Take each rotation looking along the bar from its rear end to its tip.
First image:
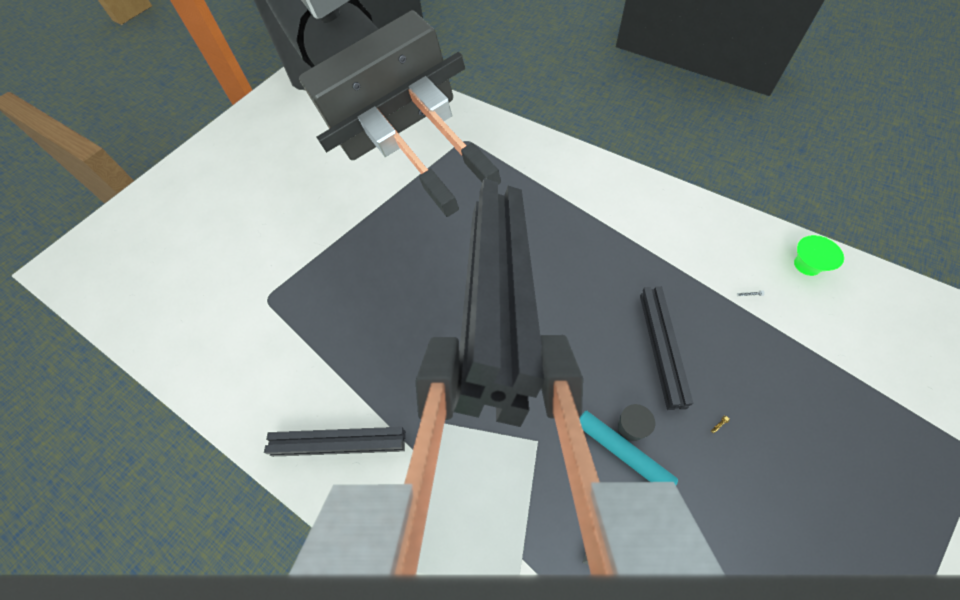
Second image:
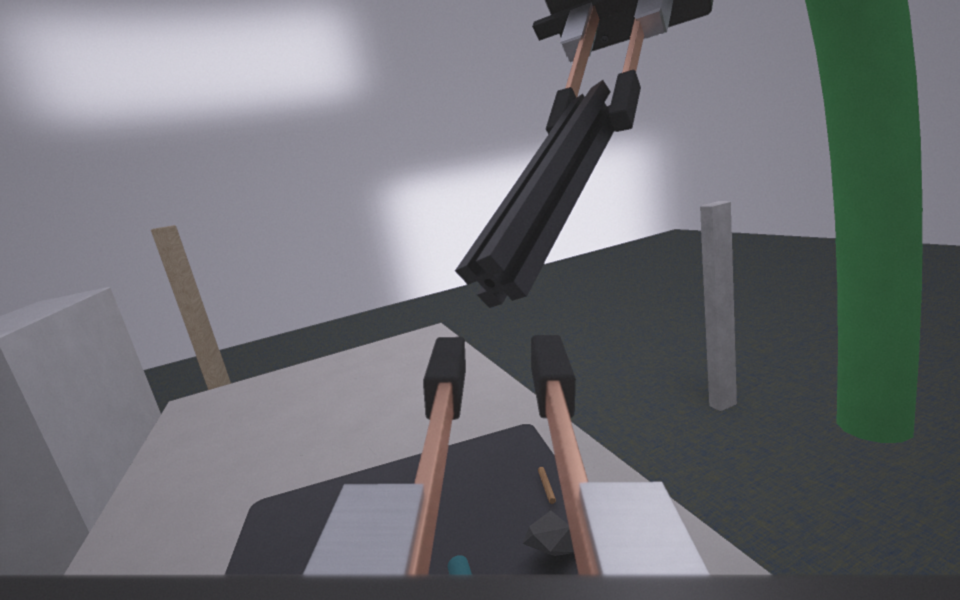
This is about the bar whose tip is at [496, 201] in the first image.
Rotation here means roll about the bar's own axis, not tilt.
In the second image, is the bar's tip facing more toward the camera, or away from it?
Toward
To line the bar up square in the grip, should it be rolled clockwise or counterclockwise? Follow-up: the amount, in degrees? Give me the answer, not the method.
19 degrees counterclockwise
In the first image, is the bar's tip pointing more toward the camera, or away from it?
Away
